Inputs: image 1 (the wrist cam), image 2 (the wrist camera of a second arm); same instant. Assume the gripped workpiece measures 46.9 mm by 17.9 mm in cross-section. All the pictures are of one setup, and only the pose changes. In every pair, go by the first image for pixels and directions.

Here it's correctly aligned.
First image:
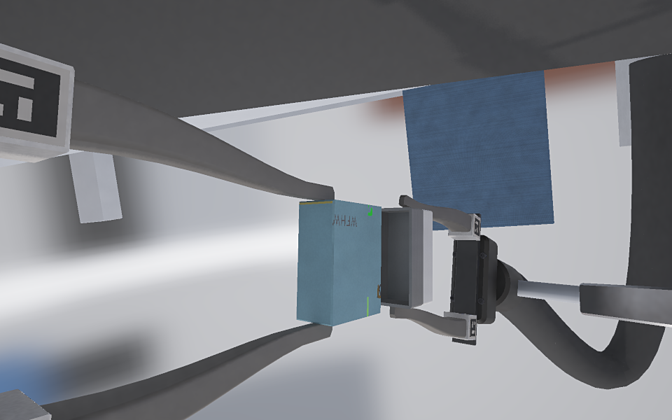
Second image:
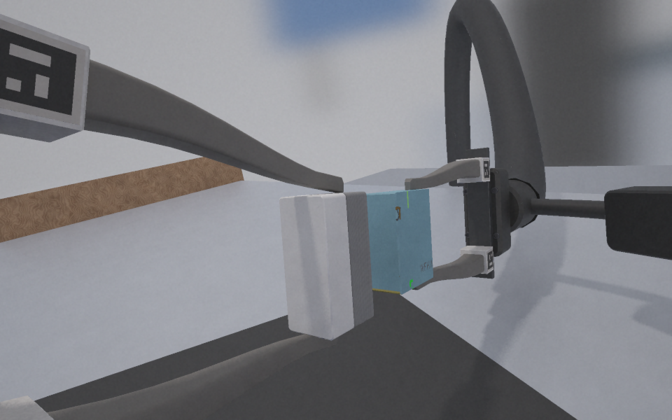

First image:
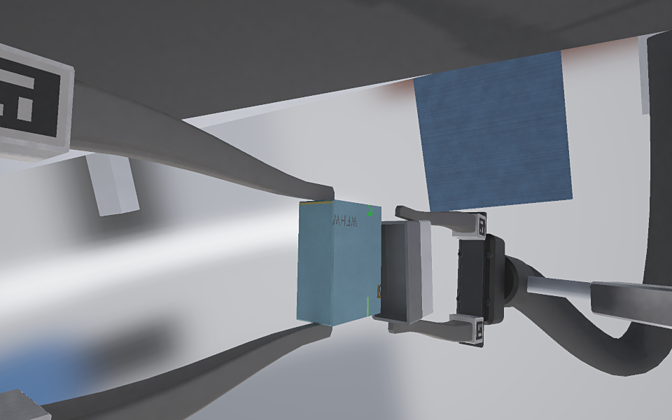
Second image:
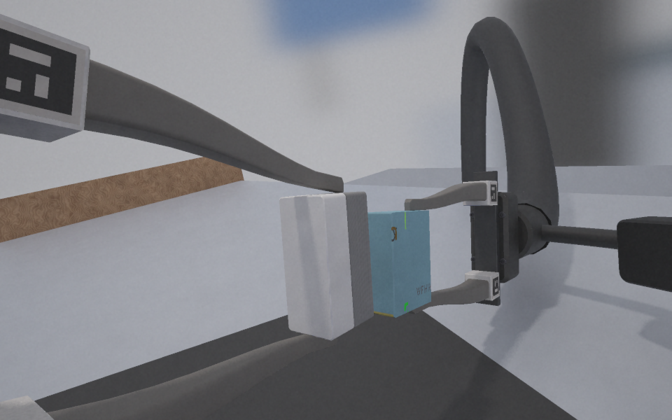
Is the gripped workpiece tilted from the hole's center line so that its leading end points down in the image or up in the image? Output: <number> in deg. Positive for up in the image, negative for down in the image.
-3
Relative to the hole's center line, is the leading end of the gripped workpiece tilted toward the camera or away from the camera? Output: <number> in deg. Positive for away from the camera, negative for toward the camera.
3
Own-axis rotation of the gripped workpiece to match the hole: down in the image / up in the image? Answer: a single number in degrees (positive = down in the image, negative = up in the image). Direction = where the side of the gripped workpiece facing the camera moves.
0
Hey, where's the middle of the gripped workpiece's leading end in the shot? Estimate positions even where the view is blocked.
[364, 258]
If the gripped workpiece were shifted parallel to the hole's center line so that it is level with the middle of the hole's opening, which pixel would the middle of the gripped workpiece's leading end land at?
[388, 254]
